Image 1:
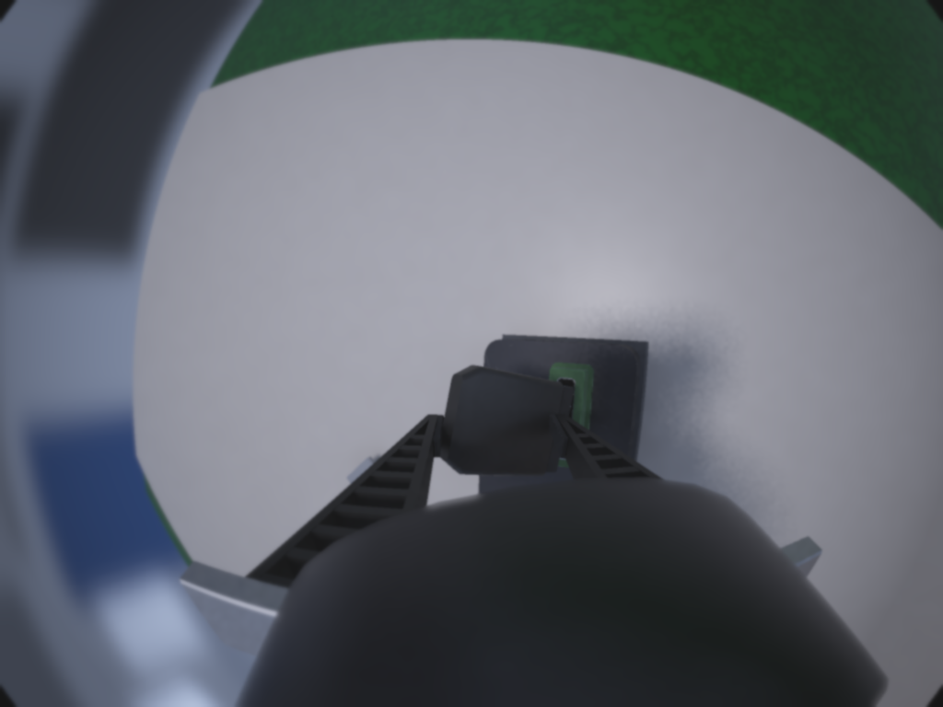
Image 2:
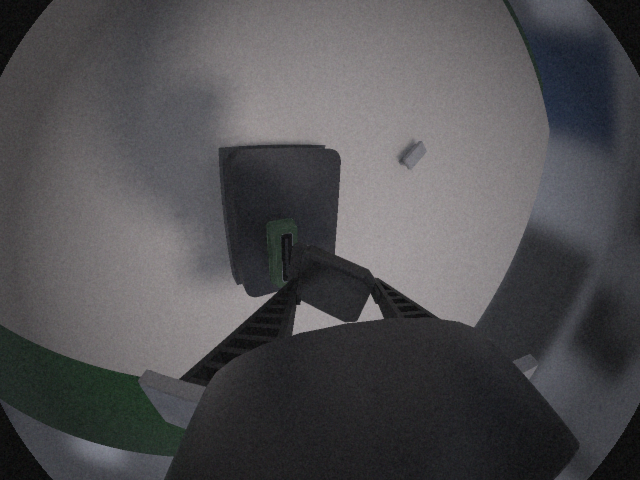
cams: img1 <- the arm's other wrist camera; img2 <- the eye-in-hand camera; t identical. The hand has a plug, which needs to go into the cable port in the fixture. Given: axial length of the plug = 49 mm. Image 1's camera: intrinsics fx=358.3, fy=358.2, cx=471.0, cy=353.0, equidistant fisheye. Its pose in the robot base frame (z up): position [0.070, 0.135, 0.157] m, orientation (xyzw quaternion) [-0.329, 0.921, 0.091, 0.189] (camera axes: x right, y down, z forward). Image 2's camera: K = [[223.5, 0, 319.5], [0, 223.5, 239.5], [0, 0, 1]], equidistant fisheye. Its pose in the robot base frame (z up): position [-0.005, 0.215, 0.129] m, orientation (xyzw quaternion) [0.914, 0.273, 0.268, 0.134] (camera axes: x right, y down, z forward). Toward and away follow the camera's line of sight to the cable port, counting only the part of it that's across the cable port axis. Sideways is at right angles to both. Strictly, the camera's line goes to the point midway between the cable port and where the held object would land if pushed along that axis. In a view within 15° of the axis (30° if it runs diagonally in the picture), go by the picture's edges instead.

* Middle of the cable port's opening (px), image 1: [563, 419]
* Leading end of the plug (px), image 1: [560, 429]
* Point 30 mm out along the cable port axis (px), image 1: [539, 436]
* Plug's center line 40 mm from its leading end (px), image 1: [473, 420]
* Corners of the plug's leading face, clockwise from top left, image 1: [563, 385], [574, 387], [556, 473], [545, 468]
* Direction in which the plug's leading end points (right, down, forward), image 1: [0.87, 0.19, 0.45]
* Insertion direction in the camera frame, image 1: [0.51, -0.04, 0.86]
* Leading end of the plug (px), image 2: [291, 266]
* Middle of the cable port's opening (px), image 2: [287, 258]
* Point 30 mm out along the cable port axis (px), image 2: [309, 282]
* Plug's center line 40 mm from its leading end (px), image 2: [352, 295]
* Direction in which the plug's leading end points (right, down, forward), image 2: [-0.88, -0.38, 0.29]
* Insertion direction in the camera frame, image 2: [-0.52, -0.37, 0.77]
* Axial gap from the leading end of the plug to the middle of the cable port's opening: 12 mm
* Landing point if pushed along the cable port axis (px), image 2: [283, 257]
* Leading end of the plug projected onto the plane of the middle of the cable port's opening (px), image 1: [568, 422]
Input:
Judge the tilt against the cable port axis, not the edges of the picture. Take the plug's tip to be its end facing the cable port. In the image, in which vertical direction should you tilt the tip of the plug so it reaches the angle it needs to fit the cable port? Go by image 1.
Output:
Up
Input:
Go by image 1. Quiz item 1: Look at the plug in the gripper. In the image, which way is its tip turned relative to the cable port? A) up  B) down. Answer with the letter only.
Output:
B
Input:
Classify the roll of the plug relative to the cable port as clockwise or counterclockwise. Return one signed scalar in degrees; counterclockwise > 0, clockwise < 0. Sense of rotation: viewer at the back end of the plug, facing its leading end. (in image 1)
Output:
-1
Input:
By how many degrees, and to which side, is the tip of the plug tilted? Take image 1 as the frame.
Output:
32° to the right
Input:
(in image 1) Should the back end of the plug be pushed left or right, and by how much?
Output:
Right, 32°
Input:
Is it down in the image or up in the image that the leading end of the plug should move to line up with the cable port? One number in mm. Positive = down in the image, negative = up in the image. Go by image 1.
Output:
-1
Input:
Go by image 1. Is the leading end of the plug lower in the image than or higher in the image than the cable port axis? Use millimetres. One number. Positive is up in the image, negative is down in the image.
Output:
-1
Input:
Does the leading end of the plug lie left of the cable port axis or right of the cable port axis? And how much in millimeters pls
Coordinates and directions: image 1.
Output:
Right, 2 mm
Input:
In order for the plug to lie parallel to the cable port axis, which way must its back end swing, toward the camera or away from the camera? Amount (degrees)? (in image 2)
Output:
Toward, 29°
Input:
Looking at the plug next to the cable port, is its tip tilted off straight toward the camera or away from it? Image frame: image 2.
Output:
Its tip is tilted off toward the camera.
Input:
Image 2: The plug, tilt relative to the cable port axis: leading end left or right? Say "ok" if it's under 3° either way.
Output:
Left
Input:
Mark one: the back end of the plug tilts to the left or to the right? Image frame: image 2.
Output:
right
